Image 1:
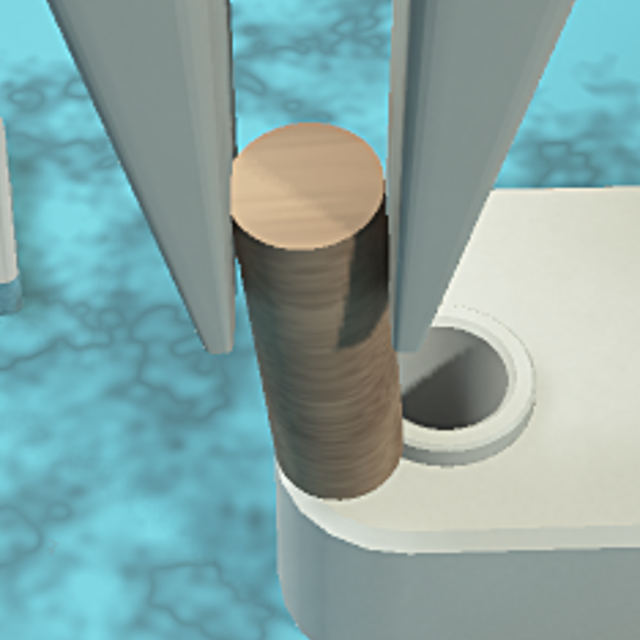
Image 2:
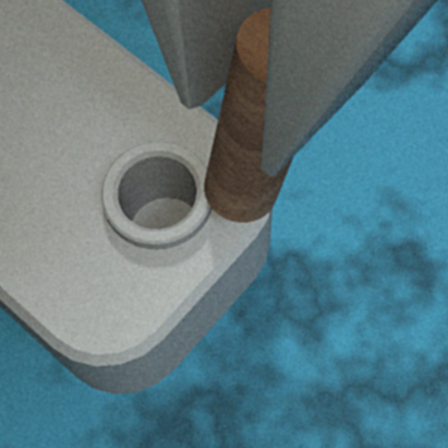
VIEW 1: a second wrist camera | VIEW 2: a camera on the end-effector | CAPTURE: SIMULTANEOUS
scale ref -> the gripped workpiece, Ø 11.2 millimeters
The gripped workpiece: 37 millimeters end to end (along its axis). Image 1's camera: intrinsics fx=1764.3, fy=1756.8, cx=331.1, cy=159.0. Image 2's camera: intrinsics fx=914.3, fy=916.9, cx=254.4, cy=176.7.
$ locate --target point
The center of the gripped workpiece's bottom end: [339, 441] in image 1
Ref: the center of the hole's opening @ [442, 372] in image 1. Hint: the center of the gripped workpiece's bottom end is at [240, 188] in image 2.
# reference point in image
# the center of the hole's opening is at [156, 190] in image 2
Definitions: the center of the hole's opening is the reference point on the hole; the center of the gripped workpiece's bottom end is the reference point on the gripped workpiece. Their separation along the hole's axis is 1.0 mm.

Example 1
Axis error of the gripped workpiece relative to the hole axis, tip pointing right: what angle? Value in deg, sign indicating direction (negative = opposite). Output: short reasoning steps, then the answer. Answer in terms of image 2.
Tip at [240, 188]
20 mm back along its center line: [261, 121]
If it were straight, that would be at [239, 126]
The difference has a component of 22.5 px right
At about 7.67 px/mm, that's 22.5 / 7.67 = 2.9 mm
Its tail end leans asin(2.9 / 20) = 8° that way, so its tip points left
=> -8

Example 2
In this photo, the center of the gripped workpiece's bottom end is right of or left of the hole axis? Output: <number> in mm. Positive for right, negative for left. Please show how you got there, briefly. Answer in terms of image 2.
Tip at [240, 188], hole at [156, 190]
Gap along the axis ≈ 1.0 mm
Pushed straight in, it lands at [240, 191]
Its miss has a component of 83.4 px right
Scale that way ≈ 6.65 px/mm
Offset = 83.4 / 6.65 = 12.5 mm
=> 12.5

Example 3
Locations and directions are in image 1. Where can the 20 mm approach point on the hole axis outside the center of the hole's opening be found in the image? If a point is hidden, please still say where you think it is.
[454, 219]

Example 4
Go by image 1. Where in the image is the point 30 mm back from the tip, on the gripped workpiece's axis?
[312, 241]

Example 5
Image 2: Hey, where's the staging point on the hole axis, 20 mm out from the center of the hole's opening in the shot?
[143, 129]

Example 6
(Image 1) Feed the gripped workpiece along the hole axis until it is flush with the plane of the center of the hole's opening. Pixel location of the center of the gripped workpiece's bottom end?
[339, 448]
